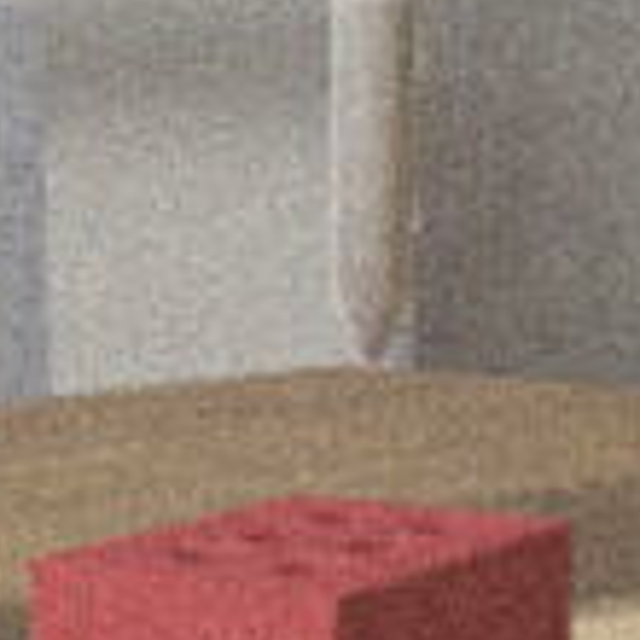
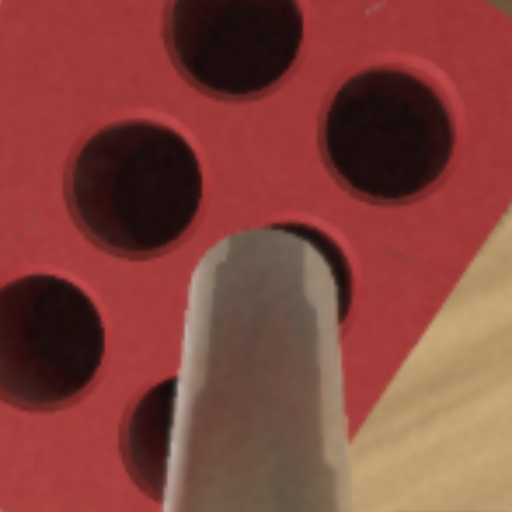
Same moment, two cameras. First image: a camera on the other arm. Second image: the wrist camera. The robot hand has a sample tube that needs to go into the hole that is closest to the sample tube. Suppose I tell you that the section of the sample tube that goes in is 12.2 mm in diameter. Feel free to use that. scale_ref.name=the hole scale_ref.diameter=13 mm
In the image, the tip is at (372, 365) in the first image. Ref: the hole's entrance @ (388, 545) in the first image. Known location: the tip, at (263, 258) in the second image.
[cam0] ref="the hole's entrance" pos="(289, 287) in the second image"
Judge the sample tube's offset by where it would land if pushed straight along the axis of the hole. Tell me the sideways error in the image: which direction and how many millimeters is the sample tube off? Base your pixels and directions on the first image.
Left, 2 mm
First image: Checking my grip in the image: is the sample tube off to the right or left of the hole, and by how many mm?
Left, 2 mm
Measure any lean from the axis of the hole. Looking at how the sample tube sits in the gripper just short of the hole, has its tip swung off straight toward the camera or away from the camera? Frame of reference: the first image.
Its tip has swung 18° away from the camera.
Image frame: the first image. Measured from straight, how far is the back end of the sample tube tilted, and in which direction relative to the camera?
18°, toward the camera
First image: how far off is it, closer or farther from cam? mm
farther, 3 mm
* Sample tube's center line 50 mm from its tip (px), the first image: (375, 30)
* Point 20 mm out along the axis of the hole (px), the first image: (387, 409)
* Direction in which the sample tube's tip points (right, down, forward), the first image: [0.01, 0.81, 0.59]
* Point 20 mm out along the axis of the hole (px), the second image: (287, 291)
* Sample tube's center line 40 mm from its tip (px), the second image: (259, 440)
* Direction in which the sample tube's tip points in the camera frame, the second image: [0.01, -0.50, 0.87]
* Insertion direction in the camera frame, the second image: [0.03, -0.21, 0.98]
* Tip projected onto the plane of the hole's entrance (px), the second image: (268, 256)
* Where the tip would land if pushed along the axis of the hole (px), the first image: (373, 541)
